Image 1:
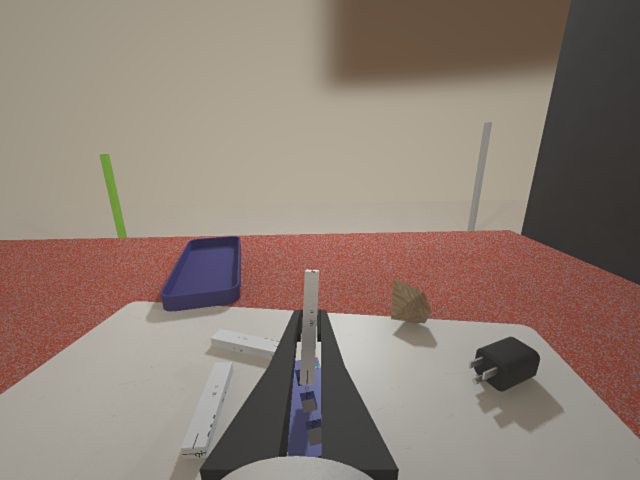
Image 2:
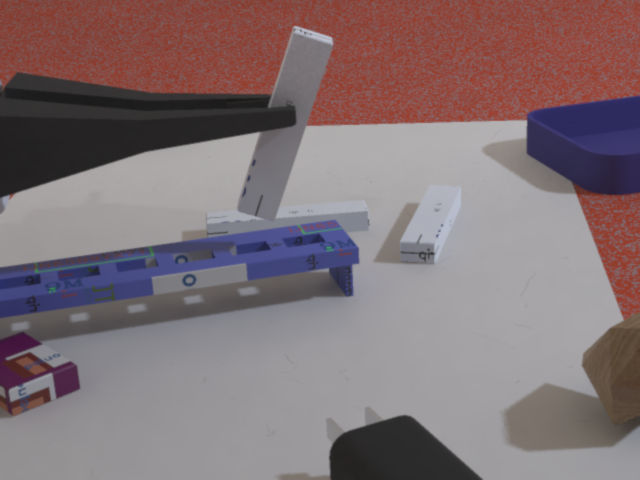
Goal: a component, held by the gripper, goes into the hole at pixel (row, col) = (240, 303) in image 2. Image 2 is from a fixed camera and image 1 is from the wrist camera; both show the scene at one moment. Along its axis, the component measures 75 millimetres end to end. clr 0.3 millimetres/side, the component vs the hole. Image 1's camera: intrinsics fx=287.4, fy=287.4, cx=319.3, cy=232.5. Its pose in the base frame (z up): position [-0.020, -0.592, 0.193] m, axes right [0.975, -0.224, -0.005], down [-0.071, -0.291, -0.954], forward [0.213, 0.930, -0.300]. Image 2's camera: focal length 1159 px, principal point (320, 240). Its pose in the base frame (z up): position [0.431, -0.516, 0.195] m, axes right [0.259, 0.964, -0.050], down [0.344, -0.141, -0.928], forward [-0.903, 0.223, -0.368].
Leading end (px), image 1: (307, 380)
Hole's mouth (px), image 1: (303, 376)
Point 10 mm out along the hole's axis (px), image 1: (302, 366)
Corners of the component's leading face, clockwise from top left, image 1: (301, 375), (313, 375), (313, 385), (300, 384)
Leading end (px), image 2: (255, 212)
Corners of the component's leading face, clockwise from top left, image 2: (238, 203), (273, 212), (272, 221), (238, 211)
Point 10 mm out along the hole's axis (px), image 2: (302, 217)
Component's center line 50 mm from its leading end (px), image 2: (293, 96)
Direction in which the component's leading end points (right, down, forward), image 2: [-0.31, 0.87, 0.38]
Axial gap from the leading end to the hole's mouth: 14.8 mm
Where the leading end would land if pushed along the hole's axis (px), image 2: (258, 246)
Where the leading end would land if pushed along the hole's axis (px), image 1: (307, 396)
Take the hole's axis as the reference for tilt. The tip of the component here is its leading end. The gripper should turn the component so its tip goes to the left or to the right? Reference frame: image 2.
So the tip goes to the right.
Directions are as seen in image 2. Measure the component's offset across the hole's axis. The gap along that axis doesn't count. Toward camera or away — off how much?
3.8 mm toward the camera.
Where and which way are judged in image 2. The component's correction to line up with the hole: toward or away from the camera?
Away
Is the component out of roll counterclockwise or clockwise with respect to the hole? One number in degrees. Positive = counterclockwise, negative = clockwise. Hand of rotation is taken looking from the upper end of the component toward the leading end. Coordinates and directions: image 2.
-13
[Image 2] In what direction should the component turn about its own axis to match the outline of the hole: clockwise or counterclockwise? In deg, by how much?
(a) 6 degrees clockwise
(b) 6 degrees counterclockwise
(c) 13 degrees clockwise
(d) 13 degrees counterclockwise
d
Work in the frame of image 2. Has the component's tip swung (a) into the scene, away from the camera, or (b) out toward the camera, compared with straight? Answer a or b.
a
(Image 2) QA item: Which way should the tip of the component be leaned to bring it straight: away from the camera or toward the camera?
The tip should be leaned 3° toward the camera.
